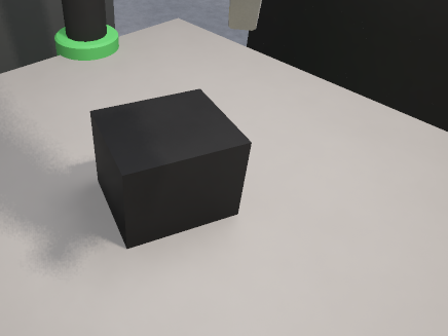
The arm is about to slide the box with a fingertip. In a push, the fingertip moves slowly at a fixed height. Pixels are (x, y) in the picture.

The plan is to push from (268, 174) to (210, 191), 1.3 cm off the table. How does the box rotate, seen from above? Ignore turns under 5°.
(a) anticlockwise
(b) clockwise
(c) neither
b

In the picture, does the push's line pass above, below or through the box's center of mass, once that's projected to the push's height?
Below it

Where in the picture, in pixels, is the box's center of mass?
(165, 163)

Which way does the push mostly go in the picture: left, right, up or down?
left
